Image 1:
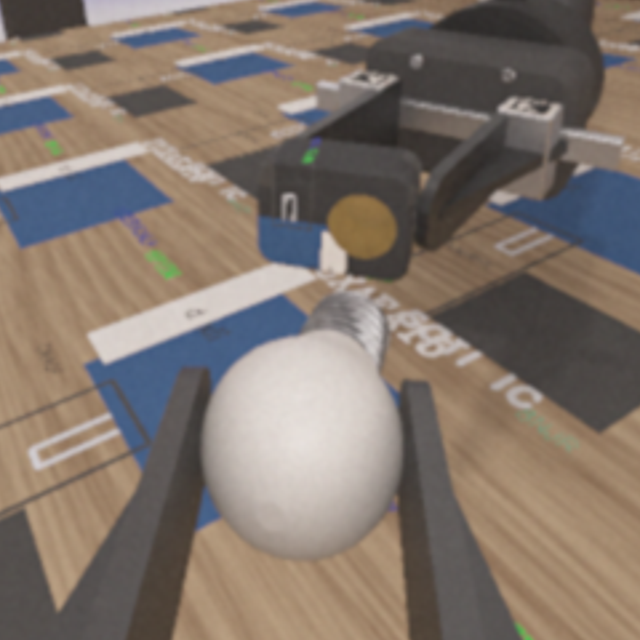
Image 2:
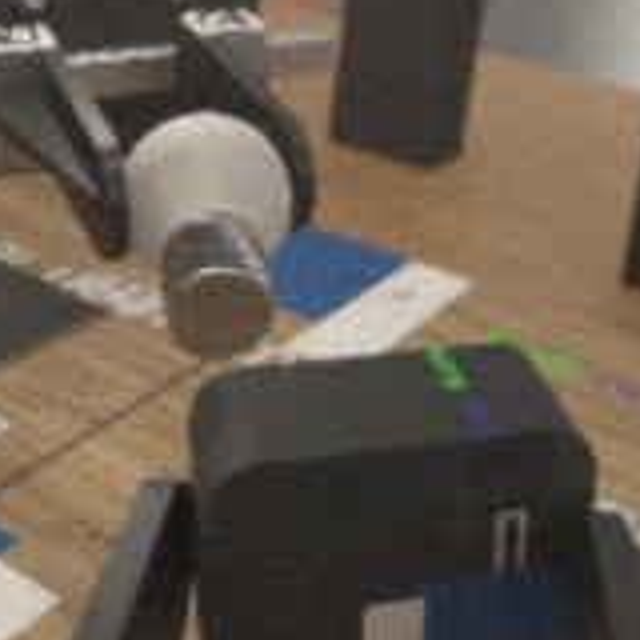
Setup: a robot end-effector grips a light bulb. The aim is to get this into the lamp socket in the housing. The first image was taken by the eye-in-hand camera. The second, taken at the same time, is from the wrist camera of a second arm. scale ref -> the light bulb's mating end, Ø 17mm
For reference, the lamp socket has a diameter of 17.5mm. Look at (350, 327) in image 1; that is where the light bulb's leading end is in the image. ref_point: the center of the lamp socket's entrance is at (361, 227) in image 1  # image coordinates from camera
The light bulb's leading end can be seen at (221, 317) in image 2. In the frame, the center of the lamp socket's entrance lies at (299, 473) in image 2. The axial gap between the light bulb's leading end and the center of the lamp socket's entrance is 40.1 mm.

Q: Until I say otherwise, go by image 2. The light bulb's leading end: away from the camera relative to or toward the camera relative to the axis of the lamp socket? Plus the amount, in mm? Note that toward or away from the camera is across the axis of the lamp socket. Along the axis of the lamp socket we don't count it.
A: Away, 0.9 mm
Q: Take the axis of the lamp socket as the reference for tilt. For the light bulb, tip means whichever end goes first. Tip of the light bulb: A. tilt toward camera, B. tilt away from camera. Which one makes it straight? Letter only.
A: A
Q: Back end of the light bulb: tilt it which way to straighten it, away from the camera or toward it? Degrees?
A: Away from the camera, 5°
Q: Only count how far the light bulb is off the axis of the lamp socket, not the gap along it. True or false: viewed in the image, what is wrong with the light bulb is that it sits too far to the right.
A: False
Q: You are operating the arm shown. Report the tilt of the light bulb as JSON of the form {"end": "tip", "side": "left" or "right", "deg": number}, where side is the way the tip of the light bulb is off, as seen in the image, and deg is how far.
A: {"end": "tip", "side": "left", "deg": 2}
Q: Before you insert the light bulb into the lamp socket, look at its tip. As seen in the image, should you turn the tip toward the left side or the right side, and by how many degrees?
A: The right side, 2 degrees
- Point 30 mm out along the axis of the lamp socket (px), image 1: (336, 288)
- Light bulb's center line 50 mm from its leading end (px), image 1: (275, 507)
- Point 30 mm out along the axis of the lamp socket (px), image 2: (263, 338)
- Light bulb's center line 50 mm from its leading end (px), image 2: (200, 166)
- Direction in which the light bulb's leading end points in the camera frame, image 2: [0.19, 0.35, -0.92]
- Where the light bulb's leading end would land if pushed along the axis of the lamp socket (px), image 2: (255, 492)
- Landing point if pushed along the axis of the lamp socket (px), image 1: (381, 236)
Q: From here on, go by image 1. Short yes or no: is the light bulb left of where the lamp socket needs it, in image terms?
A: No
